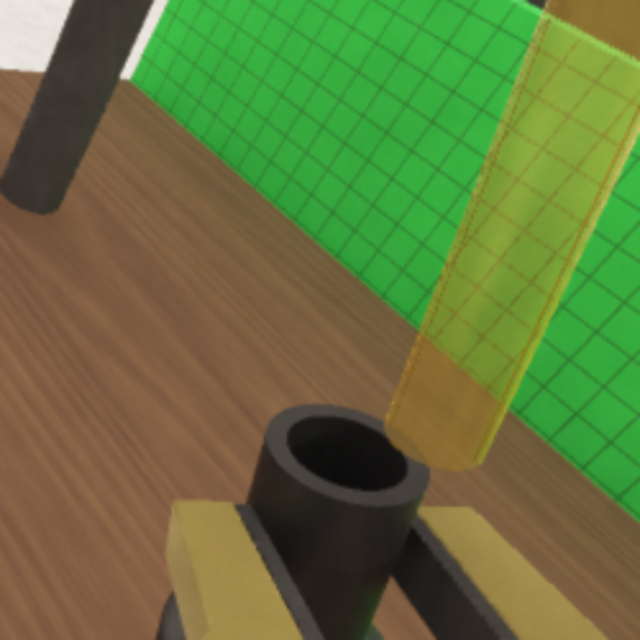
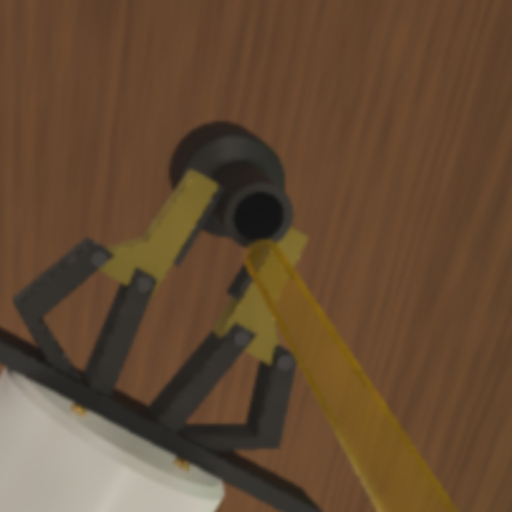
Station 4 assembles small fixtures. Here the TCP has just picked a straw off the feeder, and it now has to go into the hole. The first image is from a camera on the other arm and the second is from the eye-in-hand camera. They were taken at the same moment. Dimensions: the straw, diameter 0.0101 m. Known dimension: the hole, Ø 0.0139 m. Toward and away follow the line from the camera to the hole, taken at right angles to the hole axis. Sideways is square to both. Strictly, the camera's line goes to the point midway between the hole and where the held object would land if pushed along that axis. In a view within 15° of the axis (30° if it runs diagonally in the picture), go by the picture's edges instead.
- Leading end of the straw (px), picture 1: x=433, y=438
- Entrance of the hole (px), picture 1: x=346, y=451
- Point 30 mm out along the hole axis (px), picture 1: x=418, y=239
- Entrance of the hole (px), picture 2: x=258, y=216
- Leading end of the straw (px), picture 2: x=263, y=257
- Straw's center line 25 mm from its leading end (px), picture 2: x=282, y=289
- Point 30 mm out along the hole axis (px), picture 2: x=285, y=246
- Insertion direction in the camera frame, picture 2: [0.01, -0.35, 0.94]
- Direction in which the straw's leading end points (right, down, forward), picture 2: [0.04, -0.37, 0.93]
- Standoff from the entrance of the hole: 9.1 mm
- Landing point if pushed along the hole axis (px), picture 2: x=255, y=248
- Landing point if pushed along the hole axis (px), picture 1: x=409, y=497
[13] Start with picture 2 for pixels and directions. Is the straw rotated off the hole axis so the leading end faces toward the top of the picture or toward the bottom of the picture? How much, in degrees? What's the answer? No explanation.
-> 2° up
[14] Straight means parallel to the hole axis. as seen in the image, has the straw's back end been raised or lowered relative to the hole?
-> it's been lowered.
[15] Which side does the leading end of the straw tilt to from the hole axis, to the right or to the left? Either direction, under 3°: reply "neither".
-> neither
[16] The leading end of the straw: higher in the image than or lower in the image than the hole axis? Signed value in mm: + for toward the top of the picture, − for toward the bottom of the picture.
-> -9.0
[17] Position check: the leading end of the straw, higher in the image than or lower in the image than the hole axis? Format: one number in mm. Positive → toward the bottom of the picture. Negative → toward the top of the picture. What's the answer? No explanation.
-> 9.0
